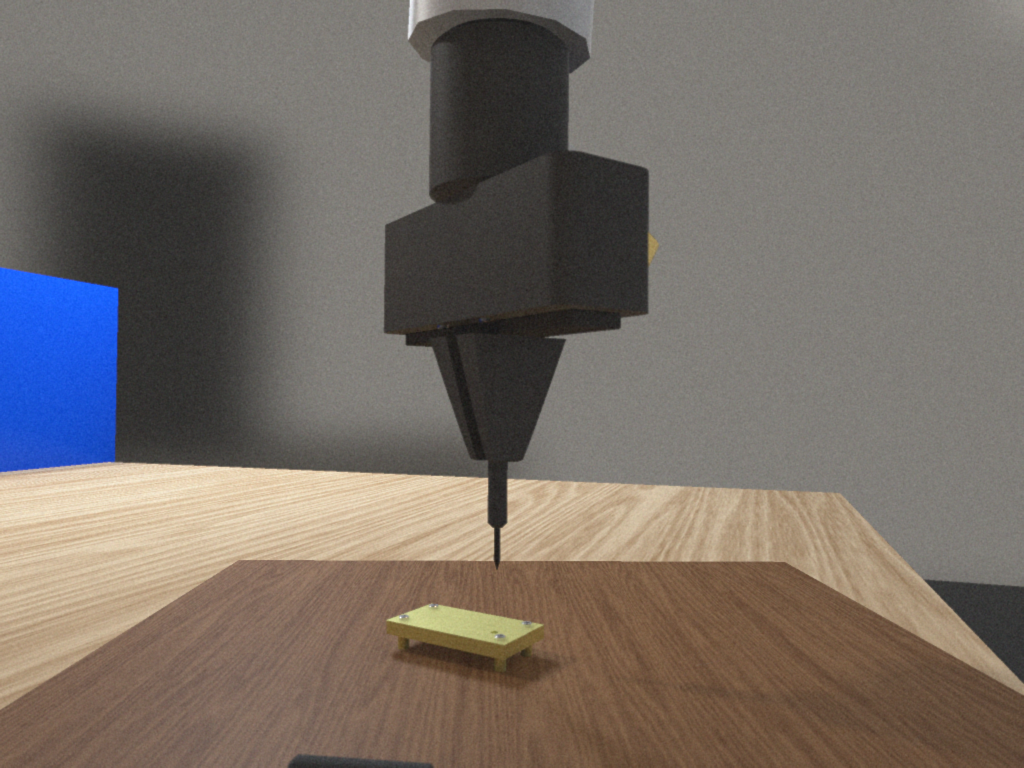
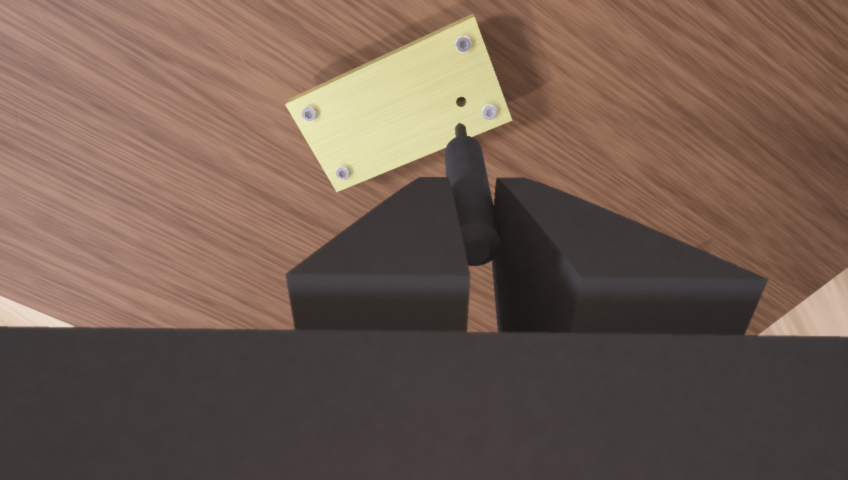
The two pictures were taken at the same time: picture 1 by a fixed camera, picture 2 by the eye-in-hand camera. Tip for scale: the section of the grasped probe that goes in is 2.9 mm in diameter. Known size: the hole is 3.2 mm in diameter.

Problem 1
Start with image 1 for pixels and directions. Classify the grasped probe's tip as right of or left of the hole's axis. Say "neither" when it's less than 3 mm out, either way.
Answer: neither
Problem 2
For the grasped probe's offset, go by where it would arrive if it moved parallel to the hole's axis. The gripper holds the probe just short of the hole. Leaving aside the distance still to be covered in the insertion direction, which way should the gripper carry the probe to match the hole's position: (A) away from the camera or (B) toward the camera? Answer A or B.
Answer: B
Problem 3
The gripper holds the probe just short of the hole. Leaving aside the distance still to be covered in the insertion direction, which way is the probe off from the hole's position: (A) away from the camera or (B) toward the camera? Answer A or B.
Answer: A
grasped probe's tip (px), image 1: (496, 569)
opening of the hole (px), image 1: (494, 632)
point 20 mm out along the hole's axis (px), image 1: (494, 584)
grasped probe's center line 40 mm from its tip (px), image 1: (497, 476)
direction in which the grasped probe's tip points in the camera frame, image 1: [-0.01, 1.00, -0.02]
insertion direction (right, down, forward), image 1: [-0.01, 1.00, -0.02]
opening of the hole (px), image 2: (461, 101)
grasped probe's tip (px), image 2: (459, 123)
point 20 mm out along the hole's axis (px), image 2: (464, 124)
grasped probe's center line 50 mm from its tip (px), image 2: (471, 217)
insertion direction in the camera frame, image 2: [0.02, -0.53, 0.85]
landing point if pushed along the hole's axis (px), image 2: (456, 94)
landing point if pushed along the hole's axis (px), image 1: (496, 630)
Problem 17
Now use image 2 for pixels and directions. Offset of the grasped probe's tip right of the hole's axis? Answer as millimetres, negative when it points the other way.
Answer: -1
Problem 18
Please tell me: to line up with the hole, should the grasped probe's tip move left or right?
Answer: right
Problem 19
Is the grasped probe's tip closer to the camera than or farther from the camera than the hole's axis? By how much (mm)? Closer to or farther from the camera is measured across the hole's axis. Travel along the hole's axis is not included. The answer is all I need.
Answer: closer, 2 mm
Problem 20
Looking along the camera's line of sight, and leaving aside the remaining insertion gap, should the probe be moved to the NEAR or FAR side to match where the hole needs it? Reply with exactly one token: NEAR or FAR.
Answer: FAR
